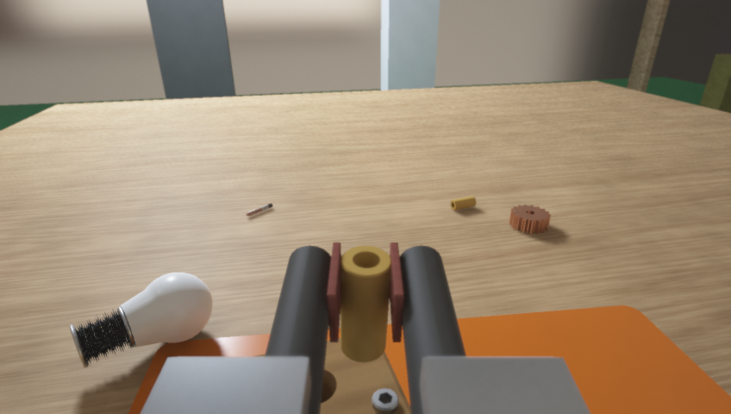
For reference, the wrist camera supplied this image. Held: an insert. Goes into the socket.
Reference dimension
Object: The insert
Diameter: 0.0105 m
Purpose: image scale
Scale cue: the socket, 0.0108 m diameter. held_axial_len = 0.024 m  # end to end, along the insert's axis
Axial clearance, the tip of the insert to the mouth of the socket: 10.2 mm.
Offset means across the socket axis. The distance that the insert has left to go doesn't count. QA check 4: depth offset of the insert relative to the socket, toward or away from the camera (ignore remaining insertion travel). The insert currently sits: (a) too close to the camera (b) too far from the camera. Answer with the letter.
b
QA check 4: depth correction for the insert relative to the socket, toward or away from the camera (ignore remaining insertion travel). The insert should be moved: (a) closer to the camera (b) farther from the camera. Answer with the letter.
a
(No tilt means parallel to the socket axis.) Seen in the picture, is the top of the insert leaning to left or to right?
right
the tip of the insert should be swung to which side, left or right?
right
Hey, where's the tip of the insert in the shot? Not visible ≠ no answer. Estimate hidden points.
[363, 344]
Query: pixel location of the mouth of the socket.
[313, 385]
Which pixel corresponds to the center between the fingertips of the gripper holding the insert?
[365, 264]
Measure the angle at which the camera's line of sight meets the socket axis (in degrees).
43 deg
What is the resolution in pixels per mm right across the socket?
4.3
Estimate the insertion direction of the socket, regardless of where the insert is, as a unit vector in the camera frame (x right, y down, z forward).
[0.01, 0.90, 0.43]
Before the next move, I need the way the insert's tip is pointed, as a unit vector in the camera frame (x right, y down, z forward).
[-0.03, 0.87, 0.50]
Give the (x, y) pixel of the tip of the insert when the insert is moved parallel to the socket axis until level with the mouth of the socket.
[363, 376]
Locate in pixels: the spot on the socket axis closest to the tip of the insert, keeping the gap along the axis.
[311, 352]
